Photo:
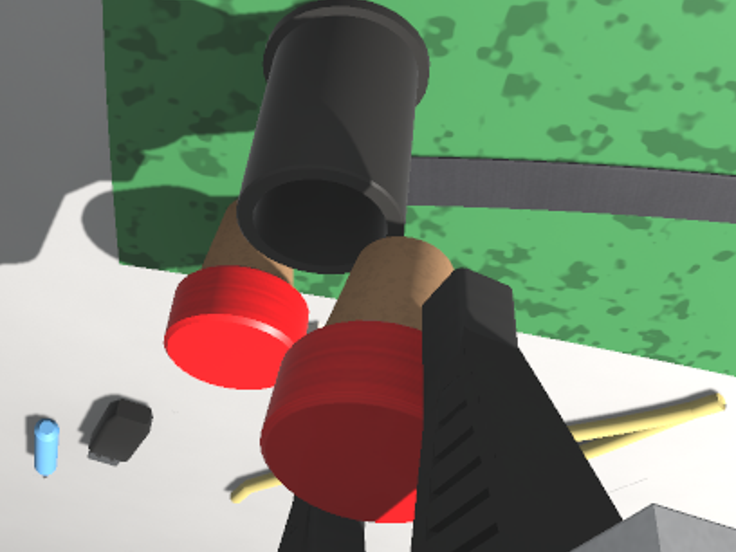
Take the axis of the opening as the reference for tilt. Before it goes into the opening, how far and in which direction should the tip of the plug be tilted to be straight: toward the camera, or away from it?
9.7° toward the camera

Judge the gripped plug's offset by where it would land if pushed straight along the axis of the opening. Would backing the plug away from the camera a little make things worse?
Yes

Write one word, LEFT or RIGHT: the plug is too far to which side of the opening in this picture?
RIGHT

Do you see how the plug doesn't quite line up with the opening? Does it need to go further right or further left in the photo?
It needs to go further left.

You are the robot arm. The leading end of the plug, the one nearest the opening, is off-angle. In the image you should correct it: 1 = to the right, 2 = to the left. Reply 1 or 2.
2

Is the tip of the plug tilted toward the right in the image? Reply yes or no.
yes
